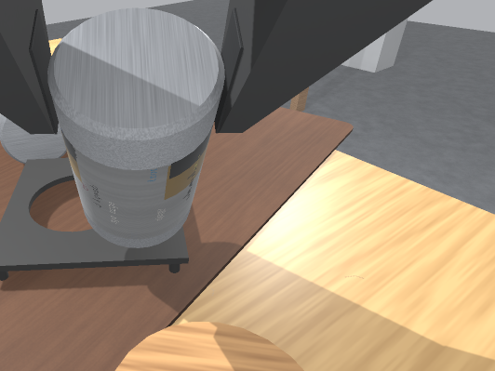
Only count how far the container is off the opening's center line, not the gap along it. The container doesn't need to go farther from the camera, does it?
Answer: Yes, it does.
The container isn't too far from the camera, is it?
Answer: No, it isn't.
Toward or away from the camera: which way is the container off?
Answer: Toward the camera
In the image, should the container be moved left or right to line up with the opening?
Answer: Left
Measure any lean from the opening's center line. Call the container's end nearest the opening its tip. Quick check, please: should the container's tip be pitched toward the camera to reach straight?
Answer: Yes
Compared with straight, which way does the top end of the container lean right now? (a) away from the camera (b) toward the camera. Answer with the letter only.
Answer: b
